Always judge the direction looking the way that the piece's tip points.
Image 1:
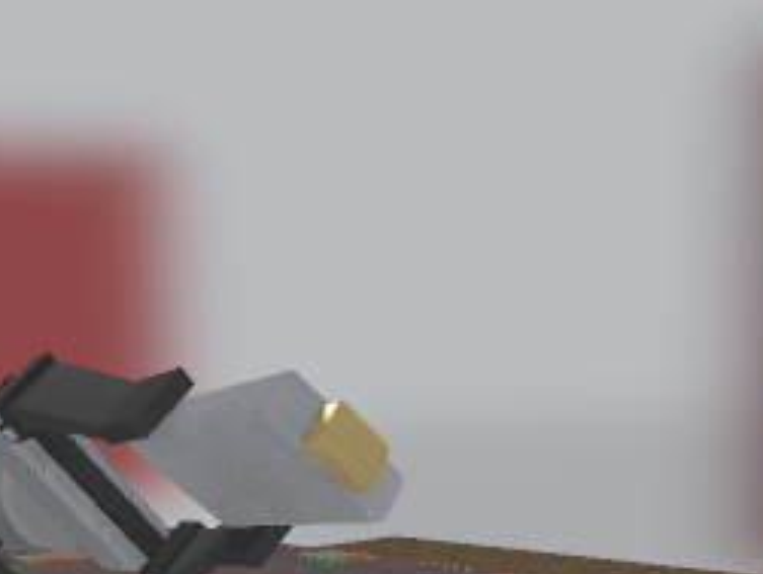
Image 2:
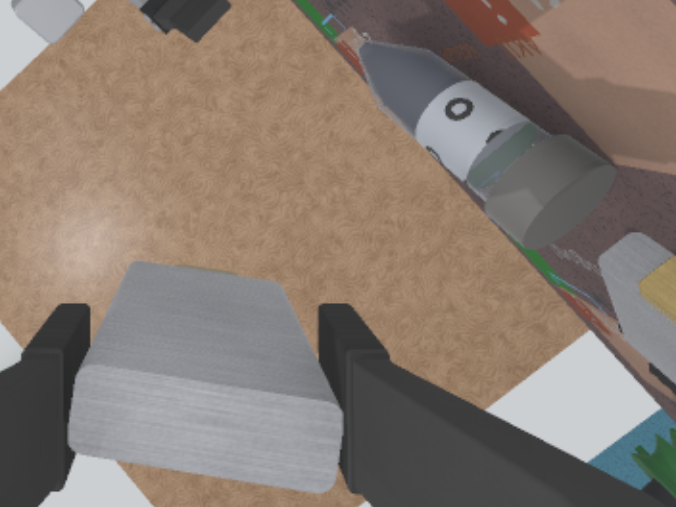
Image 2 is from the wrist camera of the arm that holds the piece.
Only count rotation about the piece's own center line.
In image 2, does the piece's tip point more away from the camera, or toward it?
Away
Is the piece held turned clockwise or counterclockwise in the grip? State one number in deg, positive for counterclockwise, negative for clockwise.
-9
